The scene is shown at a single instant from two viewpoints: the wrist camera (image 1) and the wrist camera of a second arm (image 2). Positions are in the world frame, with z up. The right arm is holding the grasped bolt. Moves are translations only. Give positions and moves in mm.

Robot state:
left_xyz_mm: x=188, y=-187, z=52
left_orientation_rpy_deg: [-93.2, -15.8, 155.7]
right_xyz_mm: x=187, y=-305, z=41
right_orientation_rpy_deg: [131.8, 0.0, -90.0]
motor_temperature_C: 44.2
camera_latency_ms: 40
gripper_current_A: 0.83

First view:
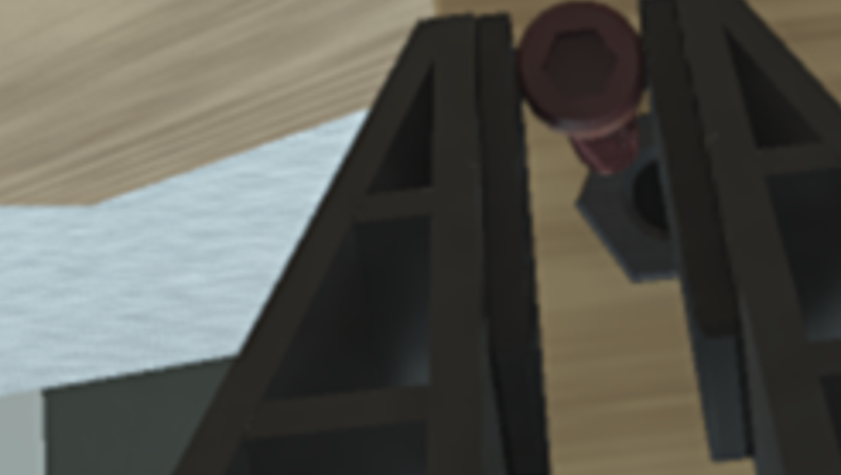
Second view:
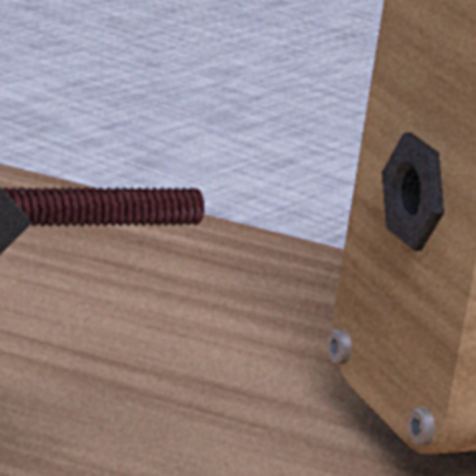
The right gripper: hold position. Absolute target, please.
x=187, y=-305, z=41
